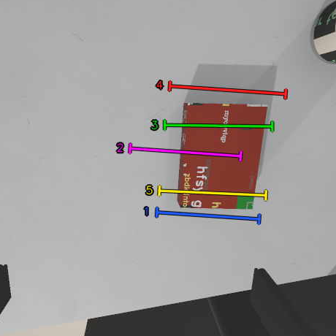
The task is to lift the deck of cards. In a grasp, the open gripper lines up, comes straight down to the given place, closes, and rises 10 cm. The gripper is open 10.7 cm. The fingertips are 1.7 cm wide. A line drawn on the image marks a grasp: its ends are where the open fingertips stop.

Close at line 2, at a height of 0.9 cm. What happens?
A finger hits the deck of cards on the way in.
